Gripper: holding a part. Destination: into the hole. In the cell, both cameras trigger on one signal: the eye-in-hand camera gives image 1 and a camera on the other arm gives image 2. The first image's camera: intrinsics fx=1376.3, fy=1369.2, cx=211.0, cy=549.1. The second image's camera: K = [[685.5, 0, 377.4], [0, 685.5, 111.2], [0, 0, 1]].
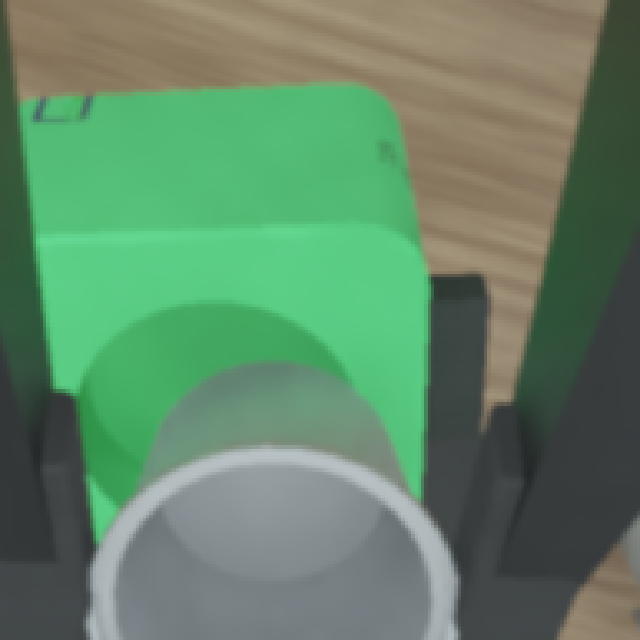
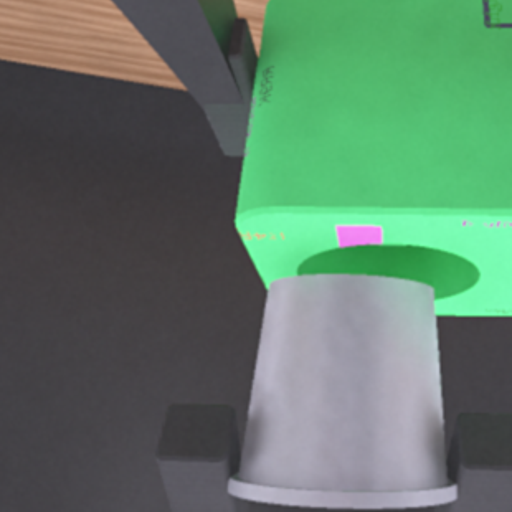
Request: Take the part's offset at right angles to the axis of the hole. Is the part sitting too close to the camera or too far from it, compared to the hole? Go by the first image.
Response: Too far
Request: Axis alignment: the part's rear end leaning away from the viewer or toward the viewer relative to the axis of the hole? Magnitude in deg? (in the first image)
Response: 9 degrees toward
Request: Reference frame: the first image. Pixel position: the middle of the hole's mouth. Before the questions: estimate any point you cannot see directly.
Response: [216, 430]
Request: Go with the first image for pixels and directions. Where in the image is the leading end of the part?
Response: [272, 476]
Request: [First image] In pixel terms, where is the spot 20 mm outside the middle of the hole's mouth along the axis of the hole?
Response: [209, 528]
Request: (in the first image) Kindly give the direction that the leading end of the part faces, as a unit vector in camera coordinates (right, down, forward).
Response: [0.04, -0.48, 0.88]
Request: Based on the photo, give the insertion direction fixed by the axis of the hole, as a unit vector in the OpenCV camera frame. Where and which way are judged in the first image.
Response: [0.04, -0.61, 0.79]
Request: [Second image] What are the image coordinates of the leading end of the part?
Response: [351, 288]
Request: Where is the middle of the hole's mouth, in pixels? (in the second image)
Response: [388, 277]
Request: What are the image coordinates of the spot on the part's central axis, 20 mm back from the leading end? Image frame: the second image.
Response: [346, 407]
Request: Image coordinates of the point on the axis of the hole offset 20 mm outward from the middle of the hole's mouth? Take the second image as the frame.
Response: [386, 387]
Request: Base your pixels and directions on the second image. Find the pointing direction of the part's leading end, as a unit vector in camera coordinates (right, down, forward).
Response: [0.03, -0.92, 0.39]
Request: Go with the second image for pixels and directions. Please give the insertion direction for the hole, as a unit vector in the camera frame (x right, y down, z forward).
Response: [0.02, -0.85, 0.53]
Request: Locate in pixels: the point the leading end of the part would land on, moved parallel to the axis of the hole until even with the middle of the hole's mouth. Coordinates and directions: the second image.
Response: [352, 268]
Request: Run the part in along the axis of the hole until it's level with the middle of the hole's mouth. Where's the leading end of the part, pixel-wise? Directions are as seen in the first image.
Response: [272, 459]
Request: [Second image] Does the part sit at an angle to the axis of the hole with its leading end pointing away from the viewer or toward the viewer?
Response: toward
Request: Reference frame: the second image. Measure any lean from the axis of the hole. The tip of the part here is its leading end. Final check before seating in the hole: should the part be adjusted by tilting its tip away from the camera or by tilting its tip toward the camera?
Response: It should be adjusted by tilting its tip 9° away from the camera.
